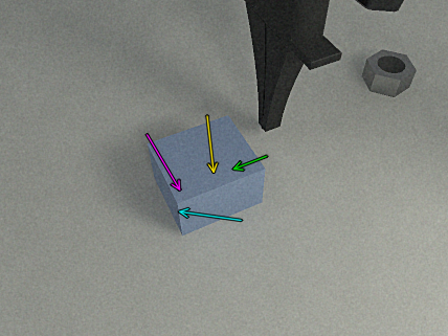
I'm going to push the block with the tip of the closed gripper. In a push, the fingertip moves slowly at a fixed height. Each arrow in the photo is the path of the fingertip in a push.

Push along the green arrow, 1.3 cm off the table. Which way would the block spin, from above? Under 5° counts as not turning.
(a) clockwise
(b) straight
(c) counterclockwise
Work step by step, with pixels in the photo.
The push goes from (266, 156) to (233, 168).
In the photo, it goes mostly left.
The center of mass is at (206, 173). Projected to the push's height, it's at (206, 179).
The push's line passes through the center of mass.
Pushing left, through the center of mass, slides it with almost no turn.
Answer: b
